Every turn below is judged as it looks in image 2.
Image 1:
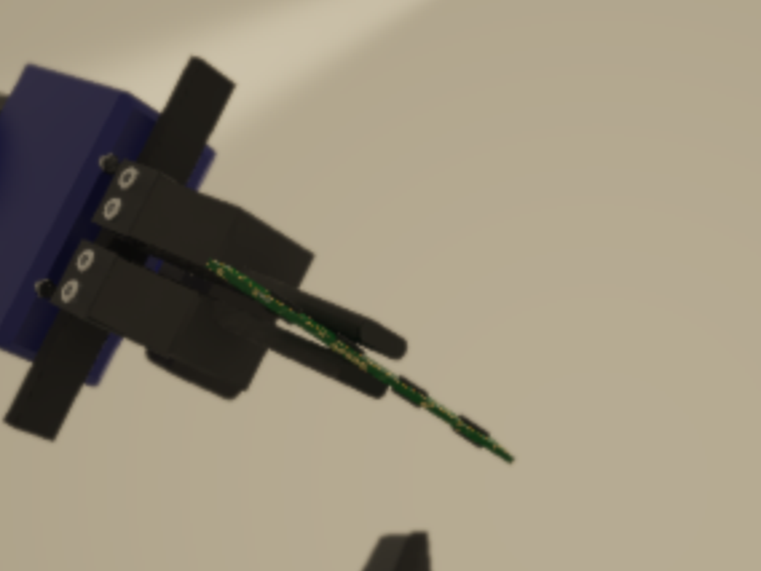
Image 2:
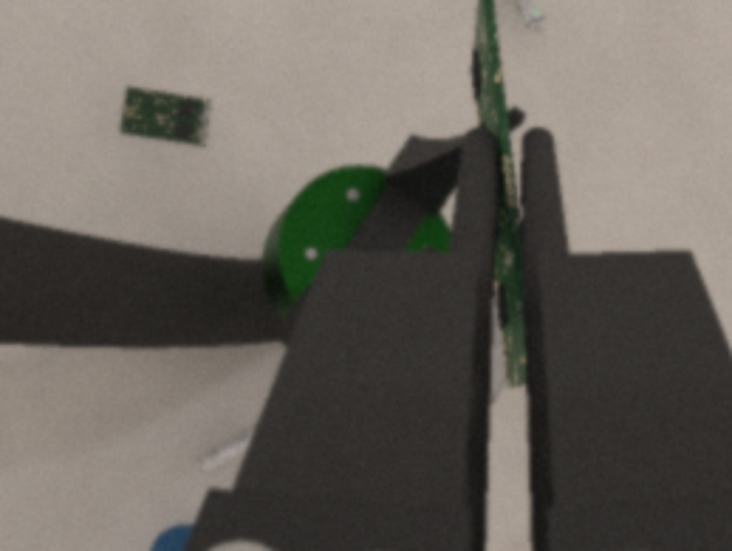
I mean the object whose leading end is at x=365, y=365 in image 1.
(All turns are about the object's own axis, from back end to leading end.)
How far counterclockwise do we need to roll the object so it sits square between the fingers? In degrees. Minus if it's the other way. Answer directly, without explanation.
-7
